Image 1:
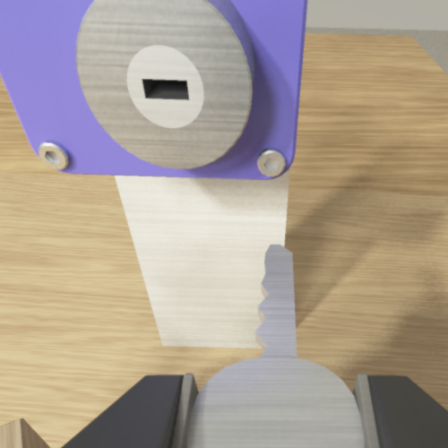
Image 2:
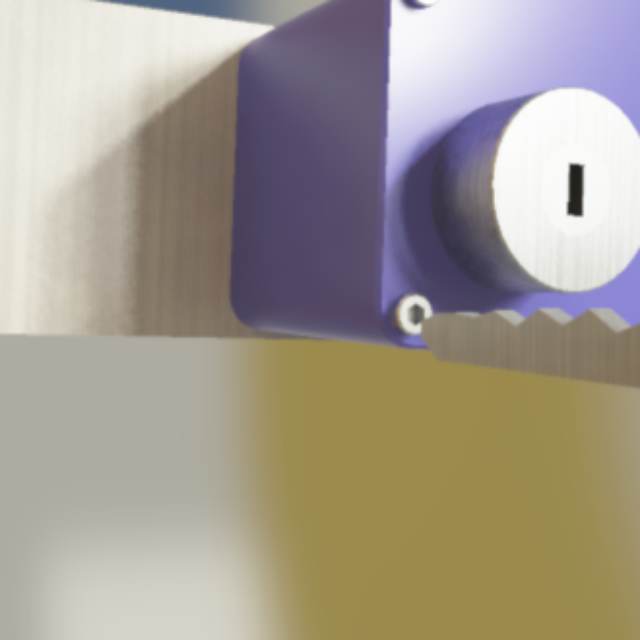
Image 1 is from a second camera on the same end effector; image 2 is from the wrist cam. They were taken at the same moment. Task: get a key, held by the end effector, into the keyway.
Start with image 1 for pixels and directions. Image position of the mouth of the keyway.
(166, 89)

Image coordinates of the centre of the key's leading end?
(275, 249)

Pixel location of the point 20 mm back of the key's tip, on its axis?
(275, 315)

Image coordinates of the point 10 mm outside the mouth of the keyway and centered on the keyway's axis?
(155, 113)

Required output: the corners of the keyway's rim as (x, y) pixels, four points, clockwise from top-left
(141, 78), (187, 80), (189, 100), (145, 98)

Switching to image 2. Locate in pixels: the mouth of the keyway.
(575, 189)

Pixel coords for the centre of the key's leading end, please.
(429, 328)

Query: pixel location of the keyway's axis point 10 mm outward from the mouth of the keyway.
(637, 183)

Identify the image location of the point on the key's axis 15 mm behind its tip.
(521, 337)

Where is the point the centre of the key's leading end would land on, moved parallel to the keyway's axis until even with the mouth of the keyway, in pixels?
(398, 325)

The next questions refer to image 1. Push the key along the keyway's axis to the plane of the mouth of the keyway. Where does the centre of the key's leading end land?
(275, 232)

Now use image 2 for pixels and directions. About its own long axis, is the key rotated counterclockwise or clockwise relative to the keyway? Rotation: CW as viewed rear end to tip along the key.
counterclockwise

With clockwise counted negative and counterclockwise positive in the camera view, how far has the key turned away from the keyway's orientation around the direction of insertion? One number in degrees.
+2°

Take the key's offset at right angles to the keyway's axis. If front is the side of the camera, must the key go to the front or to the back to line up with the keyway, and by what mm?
To the back, 31.4 mm.

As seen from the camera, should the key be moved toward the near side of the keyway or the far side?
far
